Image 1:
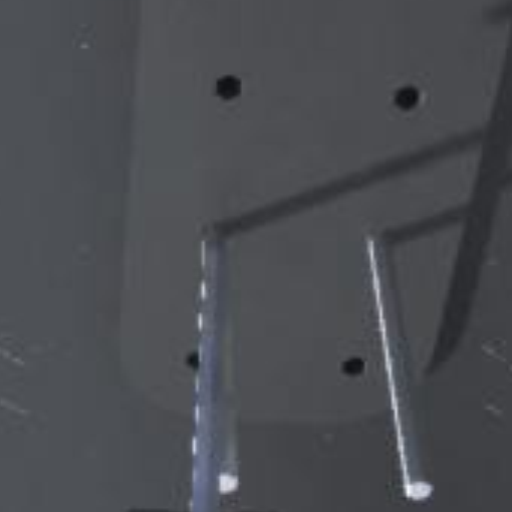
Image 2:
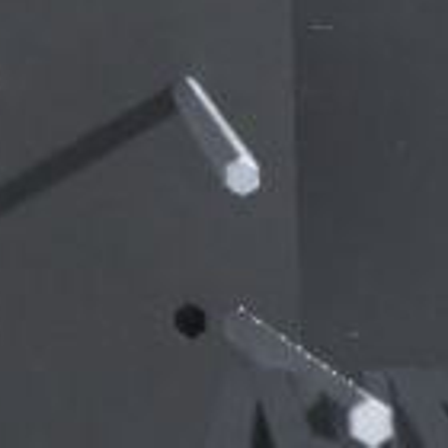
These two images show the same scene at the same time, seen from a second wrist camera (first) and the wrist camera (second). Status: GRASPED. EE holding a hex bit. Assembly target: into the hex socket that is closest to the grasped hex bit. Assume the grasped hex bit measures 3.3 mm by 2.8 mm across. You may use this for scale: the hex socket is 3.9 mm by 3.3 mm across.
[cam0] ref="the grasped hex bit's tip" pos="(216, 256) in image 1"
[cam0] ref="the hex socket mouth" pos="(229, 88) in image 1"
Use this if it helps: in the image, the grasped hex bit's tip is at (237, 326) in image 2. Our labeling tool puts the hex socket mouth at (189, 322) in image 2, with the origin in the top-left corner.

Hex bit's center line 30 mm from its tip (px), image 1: (207, 458)
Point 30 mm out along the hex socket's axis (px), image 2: (223, 412)
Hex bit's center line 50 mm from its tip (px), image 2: (367, 420)
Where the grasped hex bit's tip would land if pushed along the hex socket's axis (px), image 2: (206, 259)
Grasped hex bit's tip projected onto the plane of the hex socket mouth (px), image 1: (209, 128)
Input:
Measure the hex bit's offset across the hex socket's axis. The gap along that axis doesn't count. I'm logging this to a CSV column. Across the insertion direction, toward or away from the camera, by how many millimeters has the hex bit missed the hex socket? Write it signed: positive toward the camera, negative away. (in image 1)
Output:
-6.1
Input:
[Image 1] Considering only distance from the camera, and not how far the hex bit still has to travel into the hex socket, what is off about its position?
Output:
It is too far from the camera
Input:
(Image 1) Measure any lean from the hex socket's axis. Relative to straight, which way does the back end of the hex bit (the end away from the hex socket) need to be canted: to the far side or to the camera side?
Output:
Camera side
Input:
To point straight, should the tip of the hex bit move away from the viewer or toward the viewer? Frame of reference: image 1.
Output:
away
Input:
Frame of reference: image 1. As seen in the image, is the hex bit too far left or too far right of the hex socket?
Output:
Too far left
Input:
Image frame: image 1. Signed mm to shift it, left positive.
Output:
-2.9 mm
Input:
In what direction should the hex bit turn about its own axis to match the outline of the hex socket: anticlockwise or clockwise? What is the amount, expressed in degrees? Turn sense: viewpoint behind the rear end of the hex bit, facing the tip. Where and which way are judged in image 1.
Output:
0°
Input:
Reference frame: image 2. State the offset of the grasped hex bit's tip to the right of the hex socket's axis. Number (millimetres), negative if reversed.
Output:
2.0
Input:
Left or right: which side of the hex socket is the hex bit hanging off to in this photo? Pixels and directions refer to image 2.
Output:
right
